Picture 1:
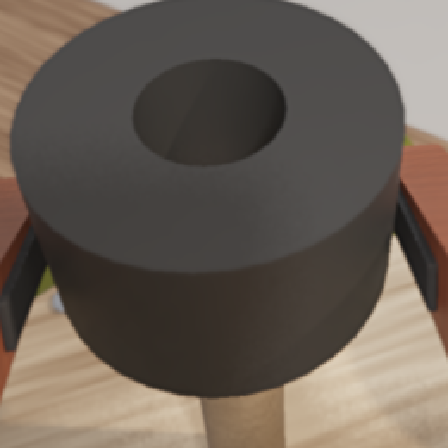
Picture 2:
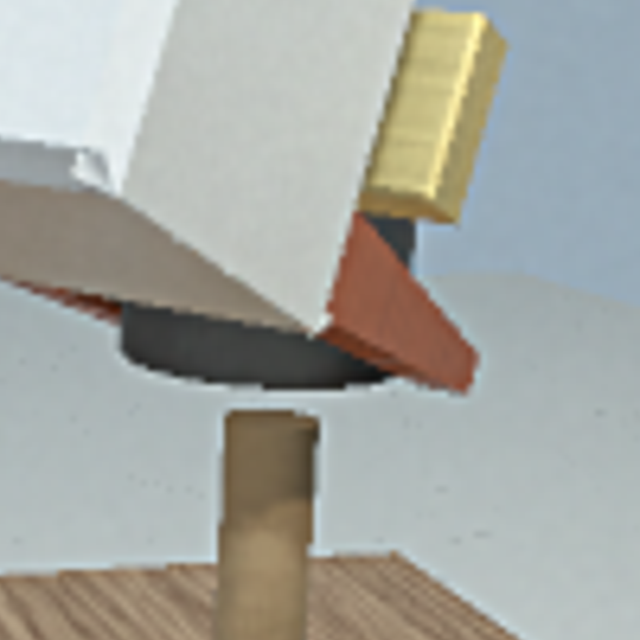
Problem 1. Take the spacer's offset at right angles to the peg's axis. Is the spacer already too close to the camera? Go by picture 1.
Yes
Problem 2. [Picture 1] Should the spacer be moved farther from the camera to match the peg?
Yes
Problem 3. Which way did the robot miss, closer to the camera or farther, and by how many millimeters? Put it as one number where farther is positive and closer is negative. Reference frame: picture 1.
-2.9 mm
